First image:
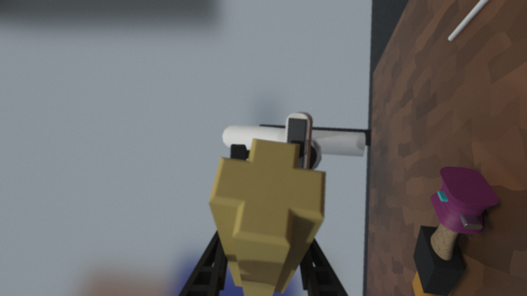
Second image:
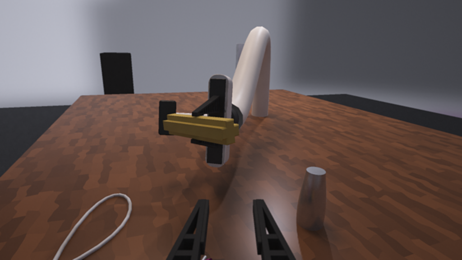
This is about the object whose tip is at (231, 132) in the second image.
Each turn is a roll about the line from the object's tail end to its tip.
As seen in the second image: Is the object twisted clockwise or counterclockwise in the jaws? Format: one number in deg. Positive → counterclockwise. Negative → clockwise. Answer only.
+8.4
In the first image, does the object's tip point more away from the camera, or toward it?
Away
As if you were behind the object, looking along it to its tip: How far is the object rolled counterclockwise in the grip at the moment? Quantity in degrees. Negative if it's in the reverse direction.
-8.4
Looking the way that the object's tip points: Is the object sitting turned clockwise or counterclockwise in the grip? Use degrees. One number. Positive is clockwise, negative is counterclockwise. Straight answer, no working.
+8.4
